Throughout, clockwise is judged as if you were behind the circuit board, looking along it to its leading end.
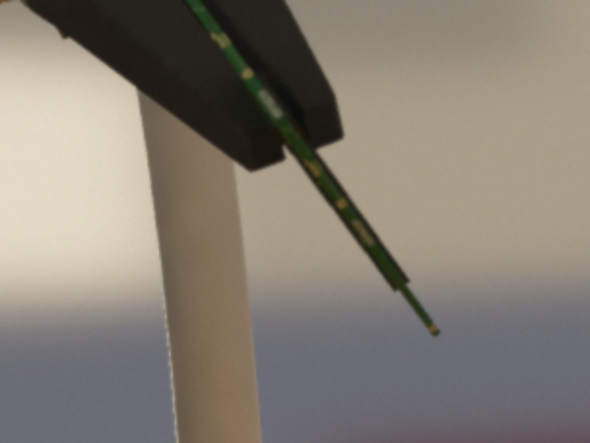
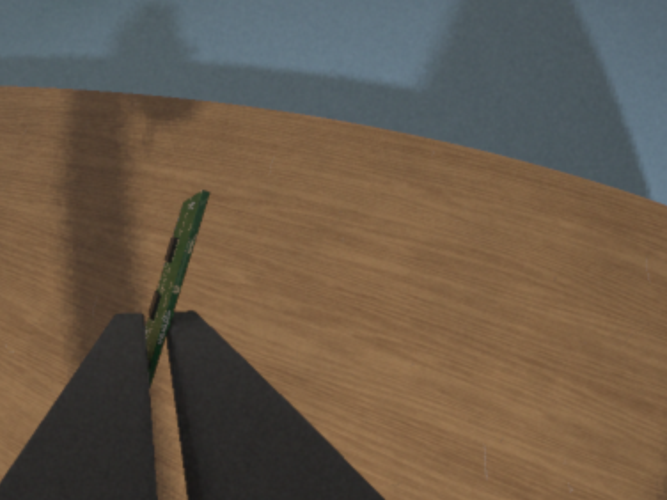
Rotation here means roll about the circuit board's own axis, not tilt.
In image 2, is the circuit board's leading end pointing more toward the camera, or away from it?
away

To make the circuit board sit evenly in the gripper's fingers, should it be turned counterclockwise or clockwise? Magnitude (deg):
counterclockwise, 19 degrees
